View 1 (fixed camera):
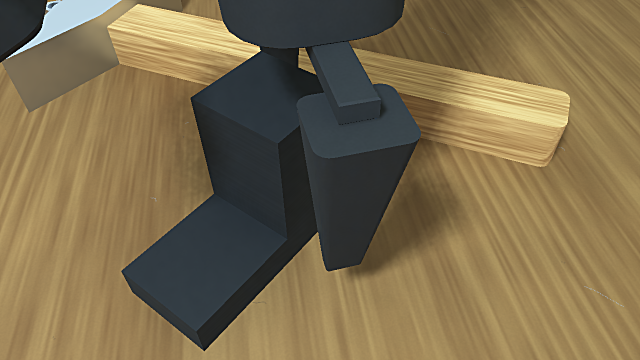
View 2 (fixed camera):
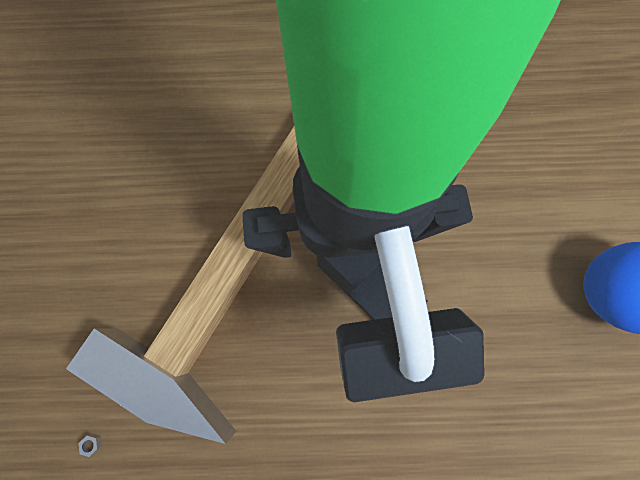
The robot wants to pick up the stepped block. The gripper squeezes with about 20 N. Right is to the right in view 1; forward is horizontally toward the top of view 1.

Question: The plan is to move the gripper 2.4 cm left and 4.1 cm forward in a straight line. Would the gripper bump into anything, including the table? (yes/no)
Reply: yes
